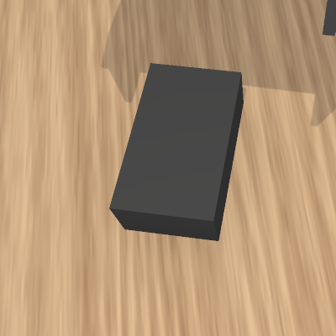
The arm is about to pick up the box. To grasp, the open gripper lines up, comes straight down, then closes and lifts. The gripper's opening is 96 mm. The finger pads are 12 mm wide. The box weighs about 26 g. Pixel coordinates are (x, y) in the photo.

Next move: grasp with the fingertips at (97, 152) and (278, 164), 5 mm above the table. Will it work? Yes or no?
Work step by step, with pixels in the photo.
Way in: clear.
The fingers overlap it by 22 mm from their tips.
Width at the pads: 48 mm
Once gripped, the pads press on it head-on.
Weight: about 26 g
Center of mass: (183, 149), 1 mm horizontally from the middle of where it's gripped
The pads can hold that.
Answer: Yes
